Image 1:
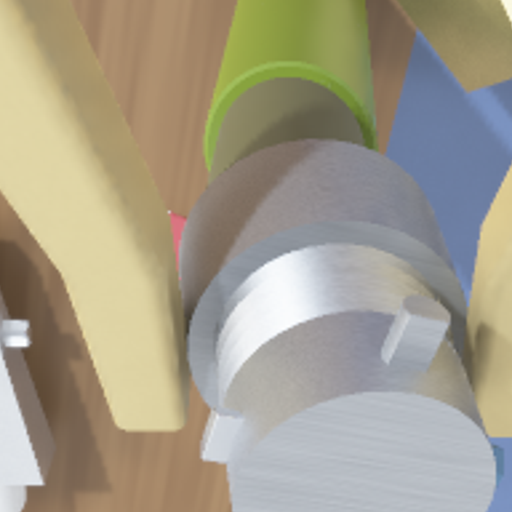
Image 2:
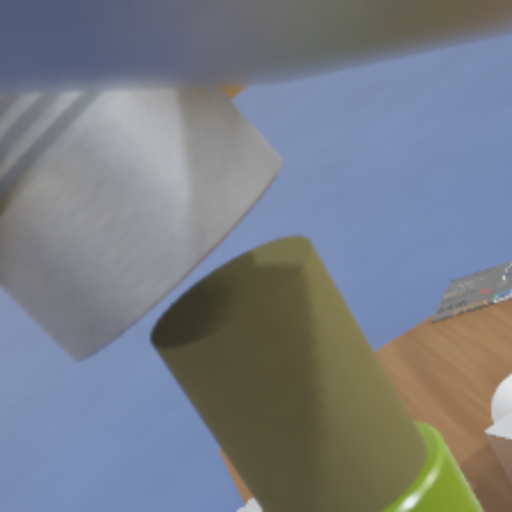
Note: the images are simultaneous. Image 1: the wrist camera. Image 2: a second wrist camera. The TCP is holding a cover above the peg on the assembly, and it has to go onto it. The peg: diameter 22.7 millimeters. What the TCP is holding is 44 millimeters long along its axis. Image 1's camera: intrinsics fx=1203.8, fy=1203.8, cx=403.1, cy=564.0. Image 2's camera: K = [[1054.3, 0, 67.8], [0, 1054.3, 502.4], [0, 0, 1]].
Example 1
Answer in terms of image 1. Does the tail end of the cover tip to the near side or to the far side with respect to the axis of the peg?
Far side

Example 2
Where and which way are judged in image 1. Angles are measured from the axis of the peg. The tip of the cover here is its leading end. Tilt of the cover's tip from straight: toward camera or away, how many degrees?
Toward, 9°

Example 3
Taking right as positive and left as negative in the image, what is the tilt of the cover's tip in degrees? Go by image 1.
-9°

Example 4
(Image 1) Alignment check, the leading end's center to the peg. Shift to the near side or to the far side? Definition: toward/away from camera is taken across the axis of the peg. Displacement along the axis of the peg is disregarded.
Near side

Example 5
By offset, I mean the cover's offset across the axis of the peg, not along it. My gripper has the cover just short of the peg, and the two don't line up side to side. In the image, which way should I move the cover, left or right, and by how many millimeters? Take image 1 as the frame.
Left, 3.6 mm

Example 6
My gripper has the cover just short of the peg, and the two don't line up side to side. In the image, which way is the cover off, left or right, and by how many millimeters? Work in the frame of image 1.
Right, 3.6 mm

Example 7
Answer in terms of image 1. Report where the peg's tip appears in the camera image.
x=285, y=233

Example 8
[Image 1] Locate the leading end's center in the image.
x=310, y=260

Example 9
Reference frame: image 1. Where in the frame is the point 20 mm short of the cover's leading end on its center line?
x=333, y=355

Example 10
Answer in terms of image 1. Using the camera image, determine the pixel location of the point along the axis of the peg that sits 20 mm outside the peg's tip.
x=279, y=298

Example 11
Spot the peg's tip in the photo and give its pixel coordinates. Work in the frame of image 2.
x=228, y=291

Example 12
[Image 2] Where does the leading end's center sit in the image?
x=174, y=263

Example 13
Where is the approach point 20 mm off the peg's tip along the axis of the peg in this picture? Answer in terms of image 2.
x=141, y=150

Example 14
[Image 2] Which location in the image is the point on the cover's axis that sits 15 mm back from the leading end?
x=88, y=170

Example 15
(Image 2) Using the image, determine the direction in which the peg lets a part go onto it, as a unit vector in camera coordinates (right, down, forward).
[0.56, 0.74, 0.37]

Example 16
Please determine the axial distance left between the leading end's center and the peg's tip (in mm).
6.7

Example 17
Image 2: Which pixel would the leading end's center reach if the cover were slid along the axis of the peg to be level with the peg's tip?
x=202, y=307

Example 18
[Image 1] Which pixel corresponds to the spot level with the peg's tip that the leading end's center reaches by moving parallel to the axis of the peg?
x=311, y=239
